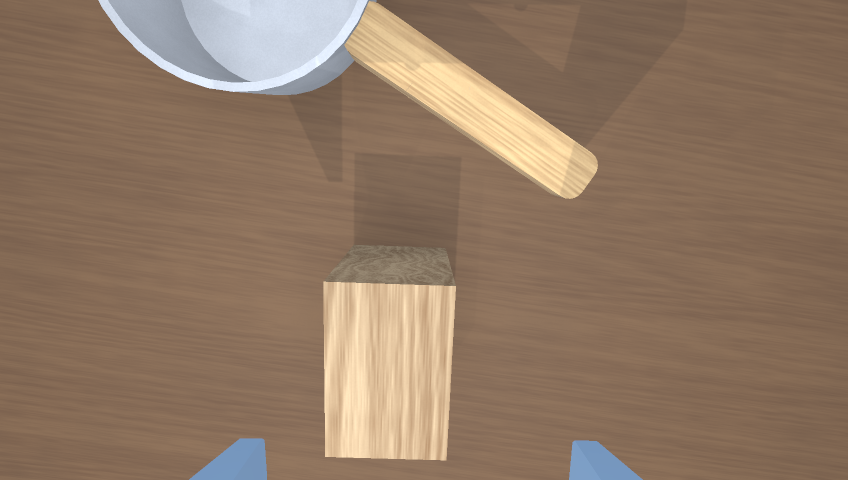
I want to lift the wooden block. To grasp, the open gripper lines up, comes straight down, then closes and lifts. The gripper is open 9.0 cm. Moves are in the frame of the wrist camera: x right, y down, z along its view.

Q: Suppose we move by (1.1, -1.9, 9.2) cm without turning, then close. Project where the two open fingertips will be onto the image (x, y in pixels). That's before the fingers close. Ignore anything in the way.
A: (355, 327) and (526, 329)

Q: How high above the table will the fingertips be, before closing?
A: 2.6 cm

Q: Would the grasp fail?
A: Yes
